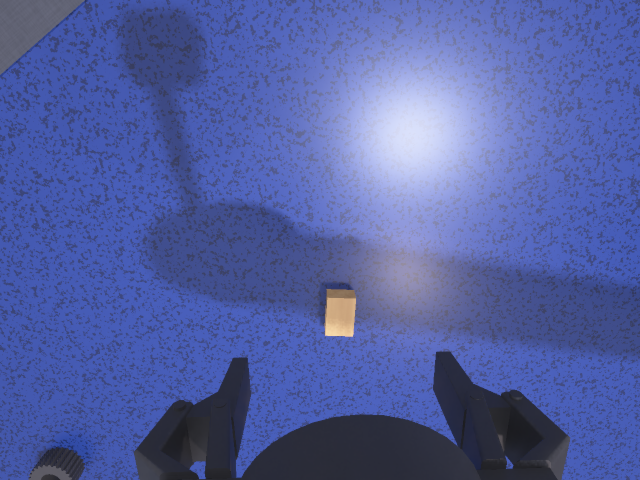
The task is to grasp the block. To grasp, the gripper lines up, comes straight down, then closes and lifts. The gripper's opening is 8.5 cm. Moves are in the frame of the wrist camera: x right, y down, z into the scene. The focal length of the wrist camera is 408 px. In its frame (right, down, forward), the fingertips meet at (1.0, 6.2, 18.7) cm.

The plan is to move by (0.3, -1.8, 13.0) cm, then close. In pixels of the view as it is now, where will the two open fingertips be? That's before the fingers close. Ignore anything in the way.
(282, 297) and (391, 294)

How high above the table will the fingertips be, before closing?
1.0 cm

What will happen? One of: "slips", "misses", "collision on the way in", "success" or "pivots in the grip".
success

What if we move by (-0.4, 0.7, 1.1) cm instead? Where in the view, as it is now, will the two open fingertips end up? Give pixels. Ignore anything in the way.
(244, 383) and (418, 378)

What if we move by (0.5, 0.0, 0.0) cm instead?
(259, 376) and (444, 371)

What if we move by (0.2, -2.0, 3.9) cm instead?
(265, 317) and (418, 313)

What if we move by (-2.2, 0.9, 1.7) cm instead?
(211, 382) and (381, 377)

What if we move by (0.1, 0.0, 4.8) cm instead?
(266, 349) and (413, 344)

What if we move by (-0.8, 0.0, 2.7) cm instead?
(242, 359) and (404, 354)

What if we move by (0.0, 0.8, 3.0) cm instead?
(258, 372) and (417, 367)
